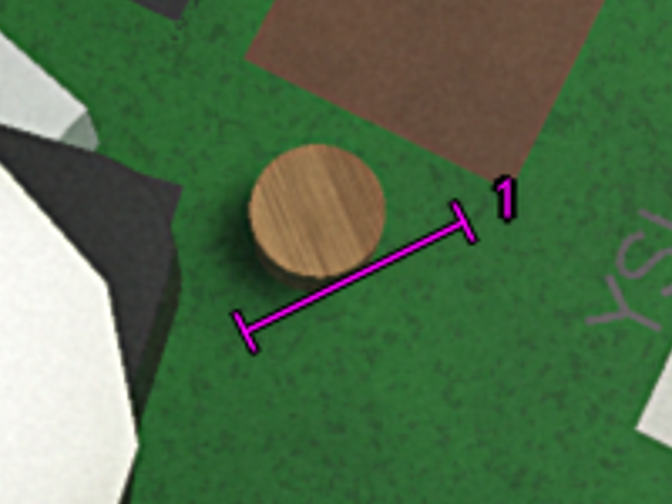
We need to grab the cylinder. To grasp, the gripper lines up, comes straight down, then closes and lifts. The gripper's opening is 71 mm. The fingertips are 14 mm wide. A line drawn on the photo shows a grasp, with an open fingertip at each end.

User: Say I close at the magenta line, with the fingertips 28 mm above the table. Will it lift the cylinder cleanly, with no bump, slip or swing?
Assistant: No.
